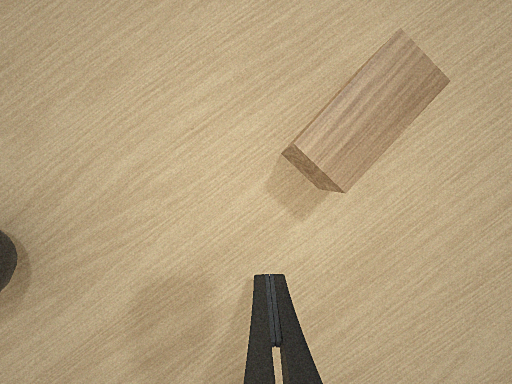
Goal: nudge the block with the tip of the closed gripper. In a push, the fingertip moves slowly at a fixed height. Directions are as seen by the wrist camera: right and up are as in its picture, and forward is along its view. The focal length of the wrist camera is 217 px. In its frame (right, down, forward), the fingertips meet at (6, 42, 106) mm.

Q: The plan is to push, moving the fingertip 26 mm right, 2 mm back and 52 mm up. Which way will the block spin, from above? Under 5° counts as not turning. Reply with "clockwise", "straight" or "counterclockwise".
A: straight

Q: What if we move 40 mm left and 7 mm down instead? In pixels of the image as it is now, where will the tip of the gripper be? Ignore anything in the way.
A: (186, 290)

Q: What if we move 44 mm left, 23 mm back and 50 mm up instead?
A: (157, 170)
